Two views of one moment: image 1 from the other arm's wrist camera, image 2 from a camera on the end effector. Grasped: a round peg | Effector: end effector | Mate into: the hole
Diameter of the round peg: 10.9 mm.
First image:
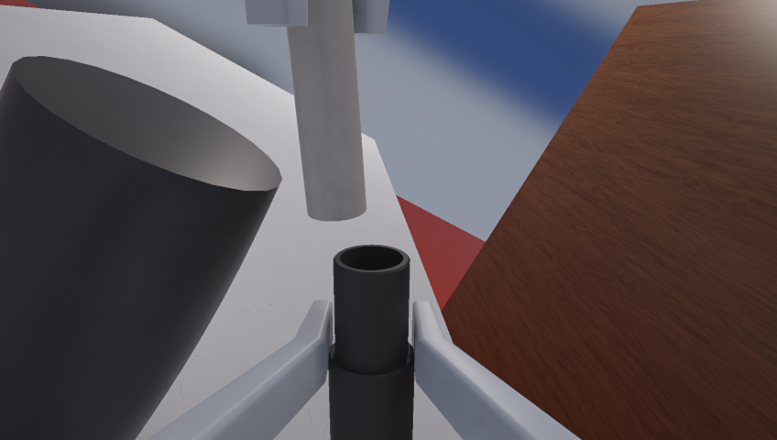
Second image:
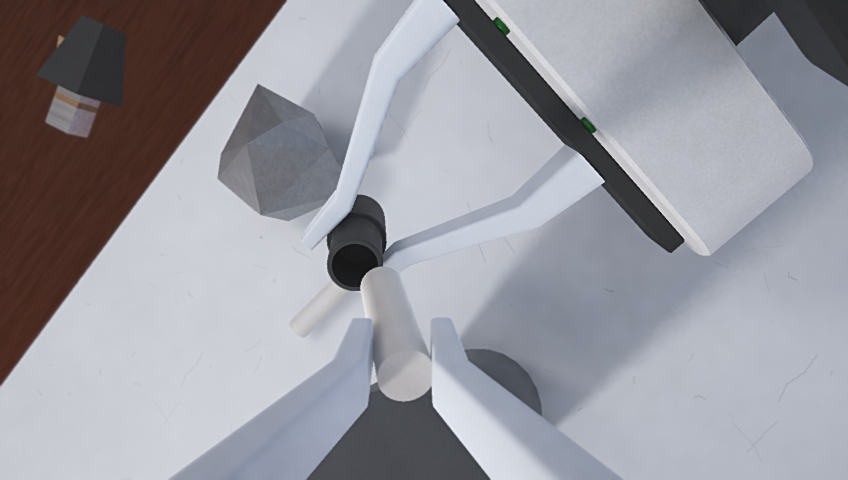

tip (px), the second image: (382, 286)
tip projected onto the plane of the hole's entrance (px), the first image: (338, 264)
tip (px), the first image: (337, 210)
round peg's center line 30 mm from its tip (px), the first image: (321, 38)
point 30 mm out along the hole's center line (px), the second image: (351, 313)
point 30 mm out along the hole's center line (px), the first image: (371, 102)
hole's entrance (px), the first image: (371, 257)
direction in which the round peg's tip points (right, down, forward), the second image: [-0.17, -0.31, 0.94]
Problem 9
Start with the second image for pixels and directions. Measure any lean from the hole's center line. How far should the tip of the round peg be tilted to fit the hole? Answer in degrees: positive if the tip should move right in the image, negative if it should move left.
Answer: +5°
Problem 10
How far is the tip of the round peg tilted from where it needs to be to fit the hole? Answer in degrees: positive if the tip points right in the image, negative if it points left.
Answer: -5°
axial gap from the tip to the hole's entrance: 0.011 m
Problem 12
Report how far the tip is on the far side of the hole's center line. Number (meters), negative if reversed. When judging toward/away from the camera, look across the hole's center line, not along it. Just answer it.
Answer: 0.002
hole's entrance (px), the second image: (355, 265)
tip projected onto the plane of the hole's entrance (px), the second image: (381, 271)
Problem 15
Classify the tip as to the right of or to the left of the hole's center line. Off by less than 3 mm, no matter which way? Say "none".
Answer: right
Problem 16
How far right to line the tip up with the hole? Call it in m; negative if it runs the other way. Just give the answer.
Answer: -0.007
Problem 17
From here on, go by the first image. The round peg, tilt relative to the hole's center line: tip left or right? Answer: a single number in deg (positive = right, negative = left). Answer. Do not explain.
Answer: 4
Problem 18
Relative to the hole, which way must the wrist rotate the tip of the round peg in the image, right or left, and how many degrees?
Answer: Left, 4 degrees
